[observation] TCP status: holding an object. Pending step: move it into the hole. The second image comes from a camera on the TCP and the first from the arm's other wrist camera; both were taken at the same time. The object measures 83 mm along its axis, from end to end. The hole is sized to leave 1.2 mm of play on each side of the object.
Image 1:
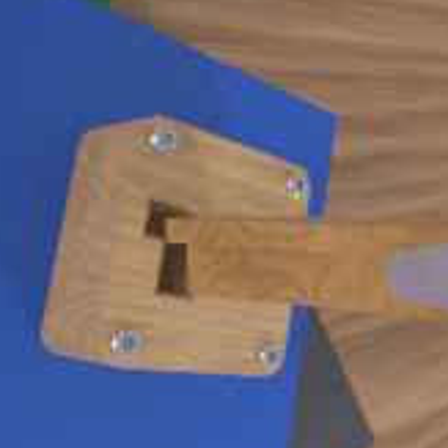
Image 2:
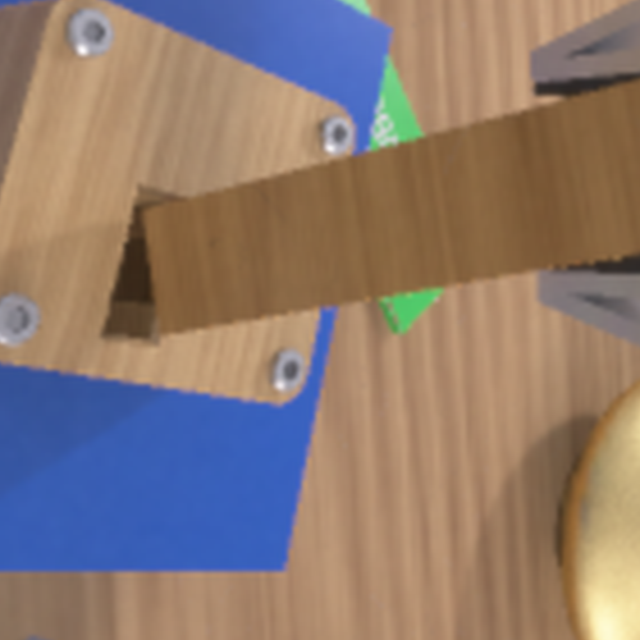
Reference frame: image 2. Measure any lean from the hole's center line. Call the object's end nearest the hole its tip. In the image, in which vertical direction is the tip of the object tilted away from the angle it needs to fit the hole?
Down

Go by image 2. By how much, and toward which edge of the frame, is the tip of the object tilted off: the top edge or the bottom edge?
10.4° toward the bottom edge

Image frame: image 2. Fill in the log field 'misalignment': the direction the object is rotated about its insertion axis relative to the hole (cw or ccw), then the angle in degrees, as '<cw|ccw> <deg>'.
ccw 16.6

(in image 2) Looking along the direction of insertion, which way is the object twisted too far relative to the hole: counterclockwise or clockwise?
counterclockwise

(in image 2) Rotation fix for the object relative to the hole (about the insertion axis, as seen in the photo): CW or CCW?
CW

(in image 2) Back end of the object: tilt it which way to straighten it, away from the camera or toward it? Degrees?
Toward the camera, 1.7°

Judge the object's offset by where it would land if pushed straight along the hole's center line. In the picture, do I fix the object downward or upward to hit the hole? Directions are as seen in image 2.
Fix it downward in the picture.

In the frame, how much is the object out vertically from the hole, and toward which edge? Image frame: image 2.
1 mm, toward the top edge
